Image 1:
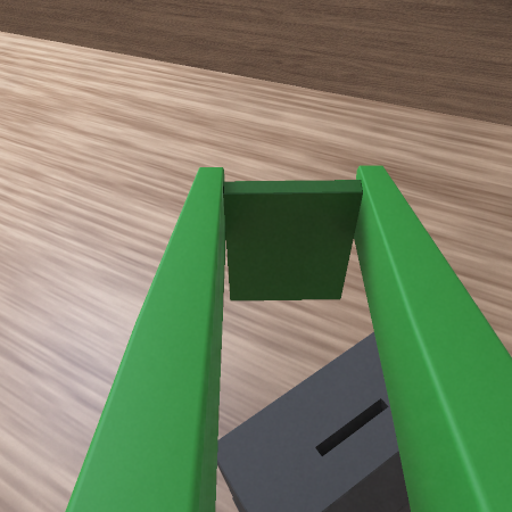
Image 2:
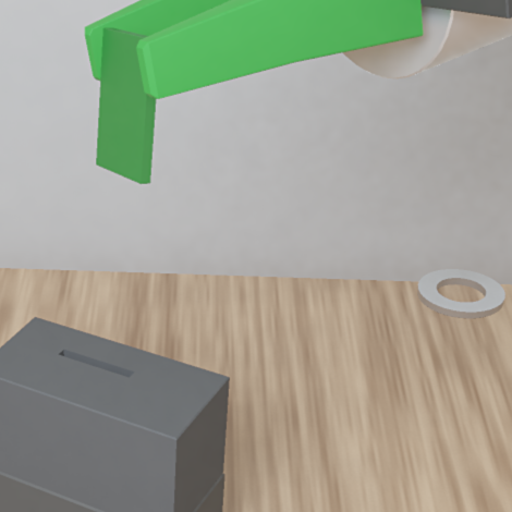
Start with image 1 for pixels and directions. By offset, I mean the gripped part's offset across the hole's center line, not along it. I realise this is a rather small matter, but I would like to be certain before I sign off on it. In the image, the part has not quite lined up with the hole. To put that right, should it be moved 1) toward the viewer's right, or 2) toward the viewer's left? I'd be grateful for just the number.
1

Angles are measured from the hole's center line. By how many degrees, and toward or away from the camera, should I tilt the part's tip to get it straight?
10 degrees, toward the camera.

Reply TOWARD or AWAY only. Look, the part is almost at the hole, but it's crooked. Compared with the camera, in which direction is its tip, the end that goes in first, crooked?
AWAY

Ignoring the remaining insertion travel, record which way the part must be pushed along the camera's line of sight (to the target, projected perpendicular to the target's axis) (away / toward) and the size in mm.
Away, 2 mm

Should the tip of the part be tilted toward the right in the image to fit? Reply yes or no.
yes

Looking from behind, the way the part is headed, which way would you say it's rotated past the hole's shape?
Clockwise.

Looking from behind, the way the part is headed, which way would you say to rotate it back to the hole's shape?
Counterclockwise.
